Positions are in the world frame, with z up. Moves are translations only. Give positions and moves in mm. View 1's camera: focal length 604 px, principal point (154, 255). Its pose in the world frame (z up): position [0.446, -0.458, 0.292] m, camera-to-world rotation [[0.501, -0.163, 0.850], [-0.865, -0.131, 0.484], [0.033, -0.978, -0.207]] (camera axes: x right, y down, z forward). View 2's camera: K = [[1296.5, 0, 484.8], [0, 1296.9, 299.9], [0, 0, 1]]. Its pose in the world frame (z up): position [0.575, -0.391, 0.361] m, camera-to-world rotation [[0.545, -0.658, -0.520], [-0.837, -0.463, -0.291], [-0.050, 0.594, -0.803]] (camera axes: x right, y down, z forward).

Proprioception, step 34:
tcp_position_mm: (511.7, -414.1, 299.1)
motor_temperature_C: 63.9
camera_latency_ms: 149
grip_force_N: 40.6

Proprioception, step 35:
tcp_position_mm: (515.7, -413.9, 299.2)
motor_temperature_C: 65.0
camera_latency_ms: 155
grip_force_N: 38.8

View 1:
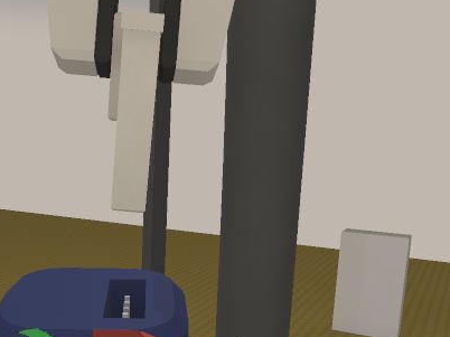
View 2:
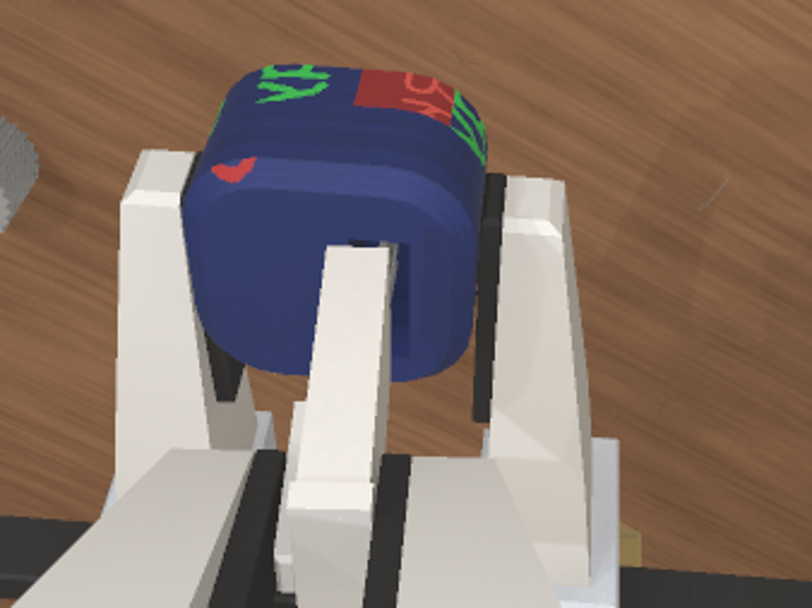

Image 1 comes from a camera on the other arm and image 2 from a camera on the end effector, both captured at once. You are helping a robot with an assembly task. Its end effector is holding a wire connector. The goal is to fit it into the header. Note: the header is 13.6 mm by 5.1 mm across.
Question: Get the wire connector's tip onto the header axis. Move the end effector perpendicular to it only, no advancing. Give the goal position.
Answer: (507.6, -418.5, 298.2)
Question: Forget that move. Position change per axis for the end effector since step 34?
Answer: (4.0, 0.2, 0.1)
